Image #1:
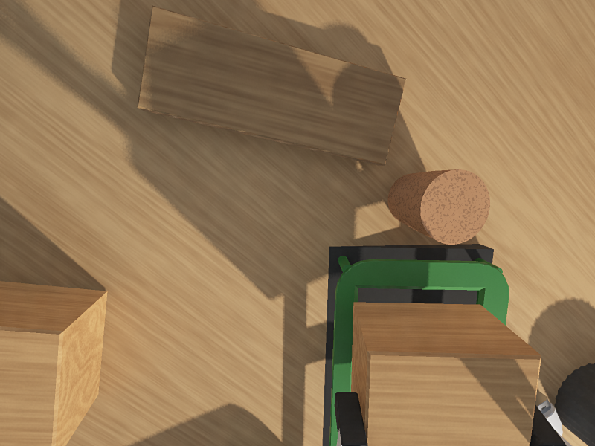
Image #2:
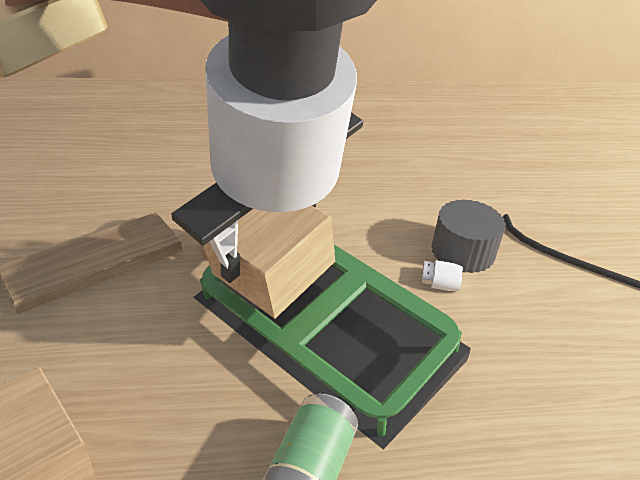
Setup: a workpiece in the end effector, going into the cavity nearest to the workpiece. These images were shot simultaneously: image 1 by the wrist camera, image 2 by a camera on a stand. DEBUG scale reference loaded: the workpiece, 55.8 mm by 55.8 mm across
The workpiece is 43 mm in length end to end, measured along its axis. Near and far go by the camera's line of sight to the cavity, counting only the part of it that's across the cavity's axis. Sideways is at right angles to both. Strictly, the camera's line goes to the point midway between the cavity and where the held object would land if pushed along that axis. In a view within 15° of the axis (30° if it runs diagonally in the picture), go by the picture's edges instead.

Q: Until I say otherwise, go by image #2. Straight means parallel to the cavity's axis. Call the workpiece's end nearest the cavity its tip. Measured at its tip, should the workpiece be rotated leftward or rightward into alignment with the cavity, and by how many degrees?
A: Leftward, 2°

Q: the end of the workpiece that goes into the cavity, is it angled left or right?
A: right

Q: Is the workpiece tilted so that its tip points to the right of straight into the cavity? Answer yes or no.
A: yes

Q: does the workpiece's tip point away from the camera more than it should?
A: yes

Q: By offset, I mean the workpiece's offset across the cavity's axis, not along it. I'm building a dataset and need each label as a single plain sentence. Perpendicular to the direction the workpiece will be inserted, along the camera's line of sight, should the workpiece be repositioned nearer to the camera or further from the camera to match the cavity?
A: It should be repositioned further from the camera.

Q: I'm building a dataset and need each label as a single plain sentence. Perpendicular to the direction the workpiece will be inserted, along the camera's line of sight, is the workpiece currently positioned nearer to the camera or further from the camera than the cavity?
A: It is positioned nearer to the camera.

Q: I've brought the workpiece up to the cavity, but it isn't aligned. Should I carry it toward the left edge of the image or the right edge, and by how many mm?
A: The right edge, 3.9 mm

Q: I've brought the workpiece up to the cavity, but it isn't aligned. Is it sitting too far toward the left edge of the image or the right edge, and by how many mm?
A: The left edge, 3.9 mm

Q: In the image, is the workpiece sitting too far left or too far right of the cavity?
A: Left
